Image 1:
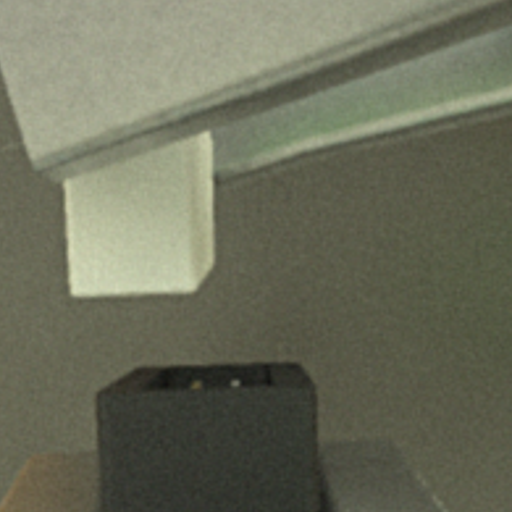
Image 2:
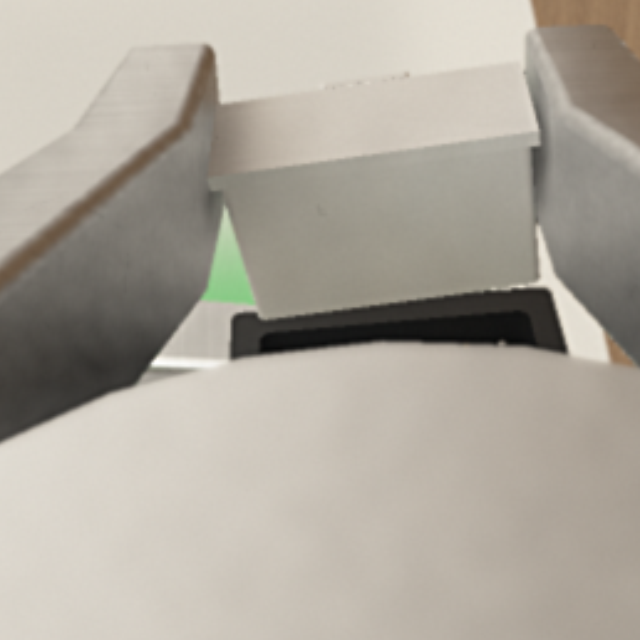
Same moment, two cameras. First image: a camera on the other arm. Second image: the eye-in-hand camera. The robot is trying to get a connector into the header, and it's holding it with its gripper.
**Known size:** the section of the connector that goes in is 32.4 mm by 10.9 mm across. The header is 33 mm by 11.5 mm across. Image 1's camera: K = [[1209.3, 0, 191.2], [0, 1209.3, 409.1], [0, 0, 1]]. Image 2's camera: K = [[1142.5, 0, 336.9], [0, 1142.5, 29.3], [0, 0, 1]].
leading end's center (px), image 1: [151, 279]
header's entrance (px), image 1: [212, 375]
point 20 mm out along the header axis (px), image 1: [205, 169]
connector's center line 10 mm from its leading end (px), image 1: [147, 175]
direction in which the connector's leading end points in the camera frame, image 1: [0.04, 0.98, 0.19]
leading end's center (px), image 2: [395, 266]
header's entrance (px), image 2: [399, 359]
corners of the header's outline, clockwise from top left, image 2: [258, 333], [528, 309], [548, 388], [259, 414]
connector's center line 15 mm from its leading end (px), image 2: [378, 175]
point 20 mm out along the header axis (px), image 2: [394, 241]
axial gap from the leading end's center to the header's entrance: 9.7 mm
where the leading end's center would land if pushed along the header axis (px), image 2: [397, 321]
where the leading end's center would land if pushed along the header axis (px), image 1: [155, 376]
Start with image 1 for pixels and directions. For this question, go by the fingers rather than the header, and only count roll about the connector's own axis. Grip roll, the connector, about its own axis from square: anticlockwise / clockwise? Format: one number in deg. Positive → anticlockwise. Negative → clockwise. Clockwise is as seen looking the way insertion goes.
2
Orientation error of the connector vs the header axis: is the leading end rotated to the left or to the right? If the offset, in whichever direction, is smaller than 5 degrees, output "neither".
neither
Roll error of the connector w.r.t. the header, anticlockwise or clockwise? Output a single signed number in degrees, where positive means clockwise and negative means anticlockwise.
1
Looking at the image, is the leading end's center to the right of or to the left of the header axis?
left
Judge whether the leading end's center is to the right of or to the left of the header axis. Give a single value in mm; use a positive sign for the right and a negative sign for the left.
-5.7
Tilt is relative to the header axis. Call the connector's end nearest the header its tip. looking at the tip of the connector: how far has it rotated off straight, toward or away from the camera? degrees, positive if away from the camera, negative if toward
+6°
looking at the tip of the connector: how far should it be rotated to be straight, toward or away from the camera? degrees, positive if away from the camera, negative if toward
-6°
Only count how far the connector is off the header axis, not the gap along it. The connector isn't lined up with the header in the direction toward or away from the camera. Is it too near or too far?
Too far
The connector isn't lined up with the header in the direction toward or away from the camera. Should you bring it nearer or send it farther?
Nearer
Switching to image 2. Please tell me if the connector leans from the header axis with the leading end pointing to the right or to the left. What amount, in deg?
6 degrees right
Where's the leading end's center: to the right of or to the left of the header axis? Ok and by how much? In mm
0.1 mm left
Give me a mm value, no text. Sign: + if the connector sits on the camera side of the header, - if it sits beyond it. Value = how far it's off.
-5.7
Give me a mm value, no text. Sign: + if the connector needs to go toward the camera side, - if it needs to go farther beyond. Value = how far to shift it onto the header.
5.7
